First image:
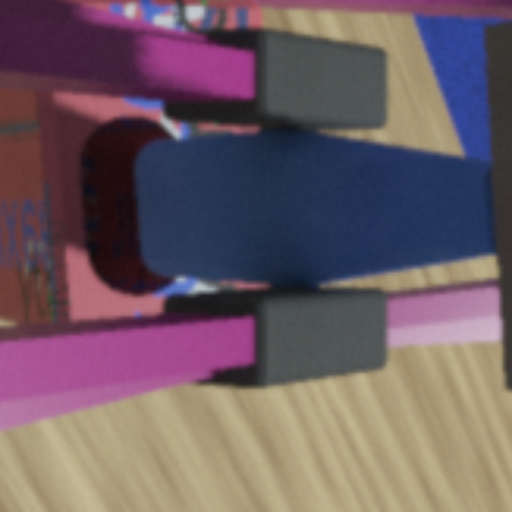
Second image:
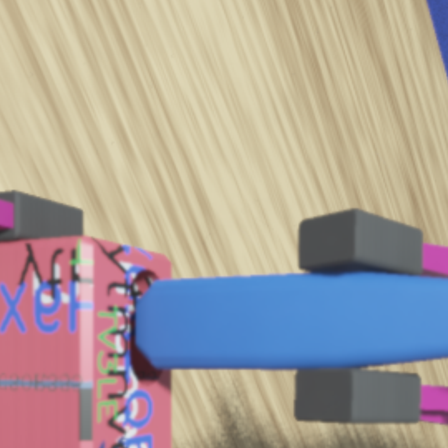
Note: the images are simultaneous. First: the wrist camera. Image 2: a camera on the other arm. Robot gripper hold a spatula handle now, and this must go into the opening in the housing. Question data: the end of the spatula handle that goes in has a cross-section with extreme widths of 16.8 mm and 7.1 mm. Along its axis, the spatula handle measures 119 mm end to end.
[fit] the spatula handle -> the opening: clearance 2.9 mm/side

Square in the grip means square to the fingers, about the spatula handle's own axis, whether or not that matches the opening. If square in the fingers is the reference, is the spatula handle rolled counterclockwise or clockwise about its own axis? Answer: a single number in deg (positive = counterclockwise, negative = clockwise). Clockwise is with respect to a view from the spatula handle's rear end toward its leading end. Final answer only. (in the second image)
4
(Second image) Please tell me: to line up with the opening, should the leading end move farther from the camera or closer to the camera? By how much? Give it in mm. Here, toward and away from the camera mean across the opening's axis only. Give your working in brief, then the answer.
The second image: leading end at (142, 324), opening at (147, 327)
The first image: leading end at (155, 208), opening at (136, 205)
Let g be the gap along the axis, d the offset away from the second image's camera, and s the offset downward in the second image
s ≈ -0.5 mm
In the second image it looks -1.1 mm out along the axis: 0.84 g + 0.55 d = -1.1
In the first image it looks 2.2 mm out along the axis: 0.32 g - 0.94 d - 0.1 s = 2.2
Solving: g = 0.2 mm, d = -2.2 mm
So: 2.2 mm farther
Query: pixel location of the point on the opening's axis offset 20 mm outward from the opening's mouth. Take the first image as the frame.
(199, 205)
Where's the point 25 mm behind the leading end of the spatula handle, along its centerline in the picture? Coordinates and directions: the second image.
(261, 322)
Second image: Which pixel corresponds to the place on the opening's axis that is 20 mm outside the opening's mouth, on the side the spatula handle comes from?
(241, 325)
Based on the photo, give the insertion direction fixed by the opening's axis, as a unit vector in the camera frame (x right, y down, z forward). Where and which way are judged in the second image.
[-0.92, 0.00, 0.39]
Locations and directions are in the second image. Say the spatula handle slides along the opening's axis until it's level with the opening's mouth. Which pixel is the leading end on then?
(141, 324)
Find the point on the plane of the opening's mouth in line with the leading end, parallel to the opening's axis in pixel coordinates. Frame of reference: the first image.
(155, 208)
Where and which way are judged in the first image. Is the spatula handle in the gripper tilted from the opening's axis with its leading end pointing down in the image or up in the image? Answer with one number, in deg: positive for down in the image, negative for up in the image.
0
